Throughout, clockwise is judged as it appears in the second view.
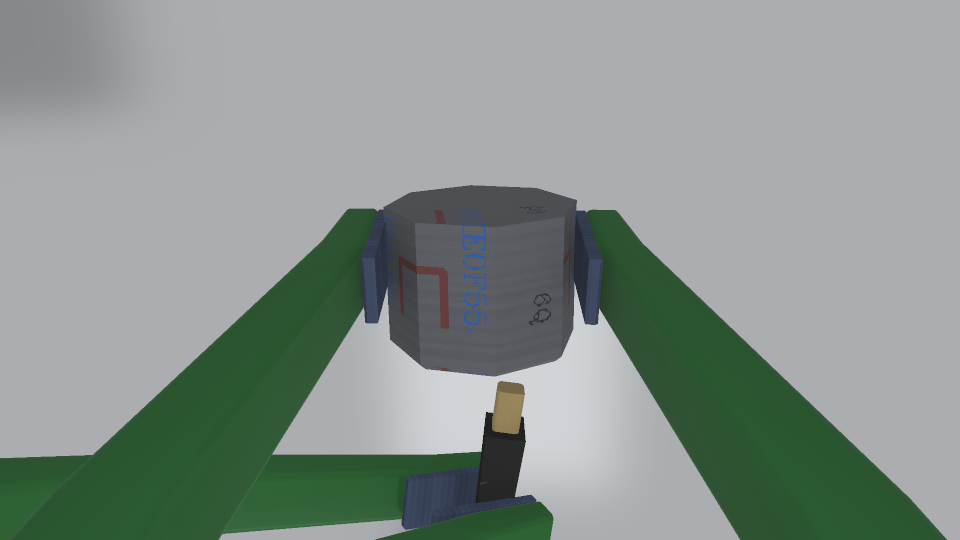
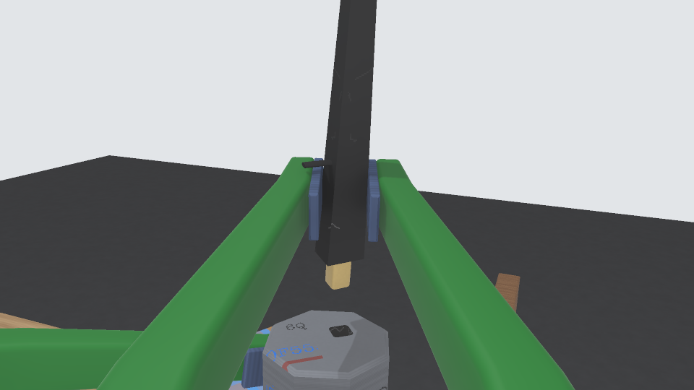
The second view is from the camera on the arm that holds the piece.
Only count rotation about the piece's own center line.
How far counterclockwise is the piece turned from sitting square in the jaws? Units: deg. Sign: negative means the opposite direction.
27
